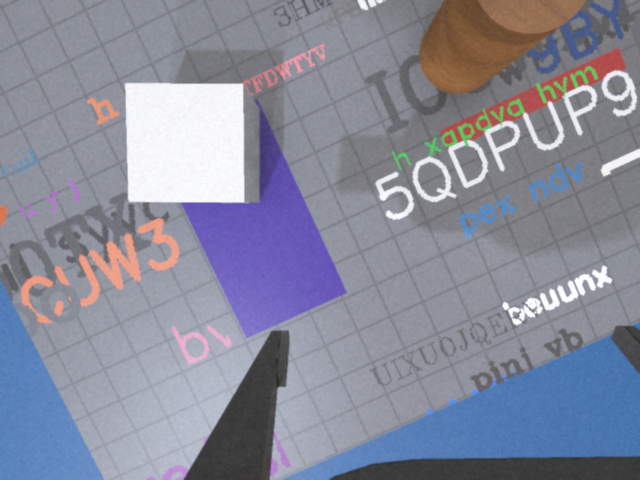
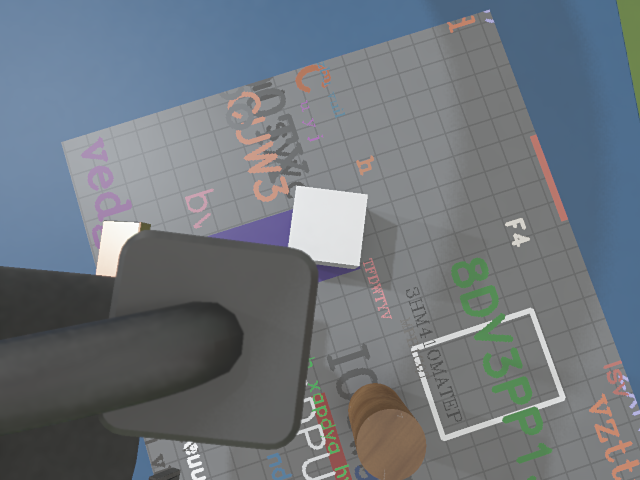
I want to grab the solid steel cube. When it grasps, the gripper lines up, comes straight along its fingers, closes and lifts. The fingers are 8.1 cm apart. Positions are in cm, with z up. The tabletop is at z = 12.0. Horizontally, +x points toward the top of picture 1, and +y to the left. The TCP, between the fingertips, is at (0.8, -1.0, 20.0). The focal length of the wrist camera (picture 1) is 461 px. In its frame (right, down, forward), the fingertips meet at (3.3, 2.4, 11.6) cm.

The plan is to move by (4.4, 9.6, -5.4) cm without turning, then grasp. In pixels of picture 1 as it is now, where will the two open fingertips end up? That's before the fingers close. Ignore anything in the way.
(35, 175) and (258, 171)

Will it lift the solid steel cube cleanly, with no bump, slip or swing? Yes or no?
Yes

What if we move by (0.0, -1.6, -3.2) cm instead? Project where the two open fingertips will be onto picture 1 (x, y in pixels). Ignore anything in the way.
(347, 307) and (600, 303)

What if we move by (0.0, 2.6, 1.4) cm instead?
(169, 353) and (533, 348)

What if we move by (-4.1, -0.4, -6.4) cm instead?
(311, 391) and (516, 388)

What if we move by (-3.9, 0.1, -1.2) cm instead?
(288, 455) and (573, 452)
